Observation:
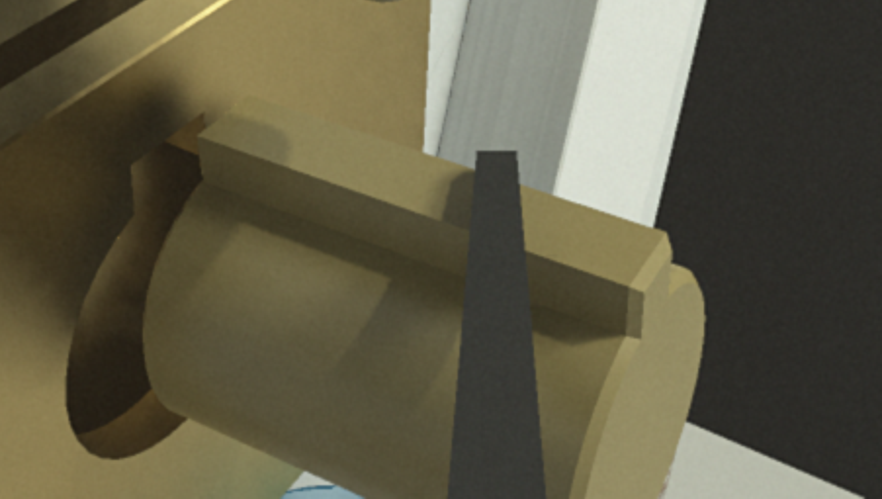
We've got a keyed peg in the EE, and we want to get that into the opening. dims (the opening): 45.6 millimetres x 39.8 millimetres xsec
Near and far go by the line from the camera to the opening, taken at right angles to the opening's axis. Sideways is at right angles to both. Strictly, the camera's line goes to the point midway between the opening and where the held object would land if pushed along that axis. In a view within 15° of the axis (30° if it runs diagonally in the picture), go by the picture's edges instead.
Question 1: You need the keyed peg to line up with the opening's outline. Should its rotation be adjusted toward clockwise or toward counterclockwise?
It should be adjusted toward clockwise.

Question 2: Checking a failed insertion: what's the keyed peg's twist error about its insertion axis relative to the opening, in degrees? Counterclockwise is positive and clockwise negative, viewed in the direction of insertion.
2°

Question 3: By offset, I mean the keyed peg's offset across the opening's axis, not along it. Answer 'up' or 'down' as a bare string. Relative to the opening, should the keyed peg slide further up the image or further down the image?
down

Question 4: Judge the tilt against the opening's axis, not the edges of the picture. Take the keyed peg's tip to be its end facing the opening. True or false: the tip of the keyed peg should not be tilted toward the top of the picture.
False

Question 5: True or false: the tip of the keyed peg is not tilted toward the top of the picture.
True

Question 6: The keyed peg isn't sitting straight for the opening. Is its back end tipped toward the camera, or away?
Toward

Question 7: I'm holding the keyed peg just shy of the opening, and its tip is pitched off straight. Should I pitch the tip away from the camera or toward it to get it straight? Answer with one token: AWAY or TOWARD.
TOWARD
